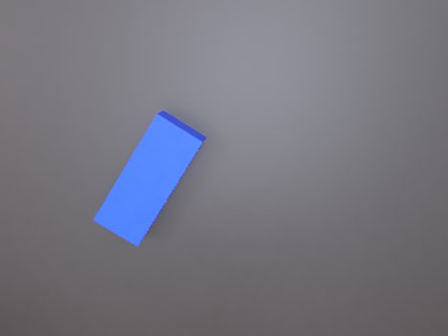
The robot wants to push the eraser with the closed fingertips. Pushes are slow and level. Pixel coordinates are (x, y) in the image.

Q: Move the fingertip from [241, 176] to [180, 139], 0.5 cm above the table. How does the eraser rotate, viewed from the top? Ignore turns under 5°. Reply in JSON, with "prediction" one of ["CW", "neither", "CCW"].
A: {"prediction": "CCW"}
